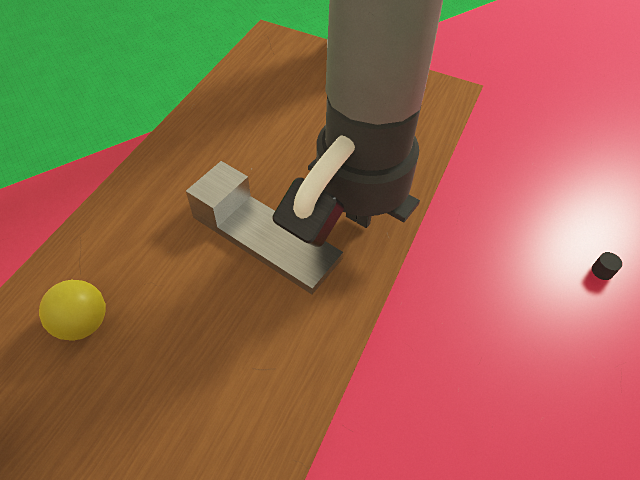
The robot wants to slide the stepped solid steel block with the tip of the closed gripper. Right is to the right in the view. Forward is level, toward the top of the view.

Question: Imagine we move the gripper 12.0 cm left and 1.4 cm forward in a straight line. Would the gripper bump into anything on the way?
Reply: Yes
